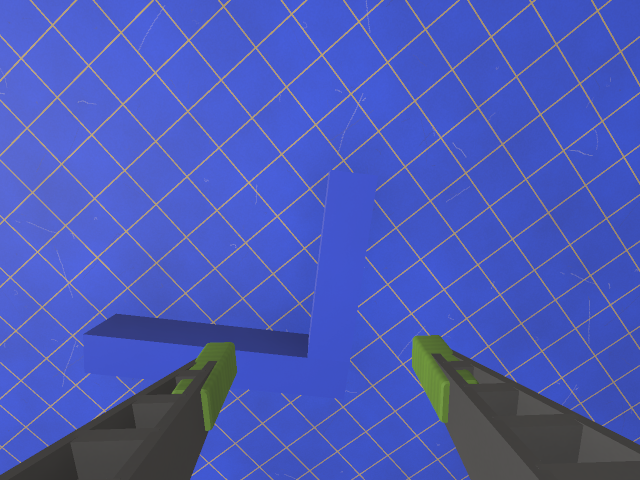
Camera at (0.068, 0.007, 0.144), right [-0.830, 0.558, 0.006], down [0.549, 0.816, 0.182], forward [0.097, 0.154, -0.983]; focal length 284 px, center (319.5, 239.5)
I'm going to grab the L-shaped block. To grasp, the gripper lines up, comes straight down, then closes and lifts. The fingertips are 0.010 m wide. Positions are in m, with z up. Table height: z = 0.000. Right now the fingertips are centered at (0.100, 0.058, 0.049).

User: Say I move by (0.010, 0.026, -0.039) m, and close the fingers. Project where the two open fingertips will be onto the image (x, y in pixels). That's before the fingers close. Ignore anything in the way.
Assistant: (273, 360) and (396, 356)

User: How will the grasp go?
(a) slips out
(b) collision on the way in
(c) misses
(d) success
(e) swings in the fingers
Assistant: b

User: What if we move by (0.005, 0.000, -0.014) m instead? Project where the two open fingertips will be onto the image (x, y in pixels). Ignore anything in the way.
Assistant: (236, 343) and (391, 338)

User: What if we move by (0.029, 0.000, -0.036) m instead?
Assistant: (209, 345) and (337, 340)

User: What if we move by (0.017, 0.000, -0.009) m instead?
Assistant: (209, 365) and (367, 360)
